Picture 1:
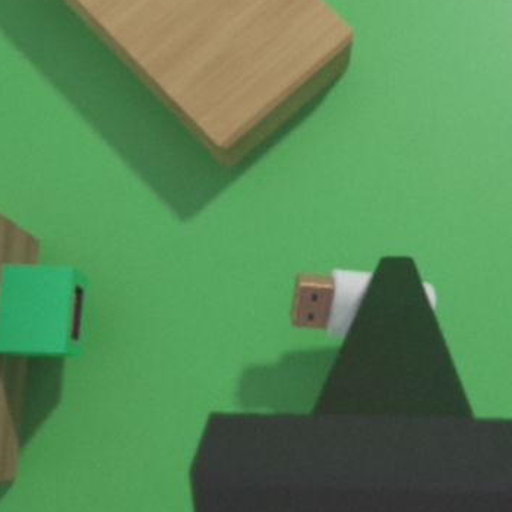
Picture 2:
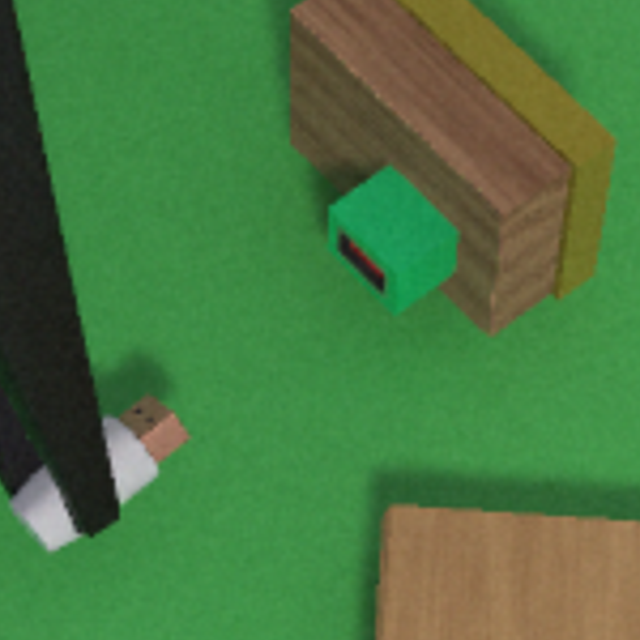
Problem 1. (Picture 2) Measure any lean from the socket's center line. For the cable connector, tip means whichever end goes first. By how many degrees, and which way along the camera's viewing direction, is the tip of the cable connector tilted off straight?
10° toward the camera
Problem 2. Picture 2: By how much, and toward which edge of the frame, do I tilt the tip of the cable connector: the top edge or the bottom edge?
3° toward the bottom edge
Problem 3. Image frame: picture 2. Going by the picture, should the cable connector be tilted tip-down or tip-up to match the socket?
tip-down
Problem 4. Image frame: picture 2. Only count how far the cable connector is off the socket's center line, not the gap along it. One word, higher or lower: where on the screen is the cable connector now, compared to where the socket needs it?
lower
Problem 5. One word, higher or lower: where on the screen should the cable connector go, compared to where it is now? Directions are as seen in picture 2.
higher
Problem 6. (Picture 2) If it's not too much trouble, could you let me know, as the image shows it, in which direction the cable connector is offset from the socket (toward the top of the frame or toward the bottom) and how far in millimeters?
Toward the bottom of the frame, 2.0 mm
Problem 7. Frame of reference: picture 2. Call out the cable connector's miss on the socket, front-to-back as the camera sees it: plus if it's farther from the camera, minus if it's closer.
-4.8 mm
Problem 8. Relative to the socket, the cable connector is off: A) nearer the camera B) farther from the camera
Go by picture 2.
A
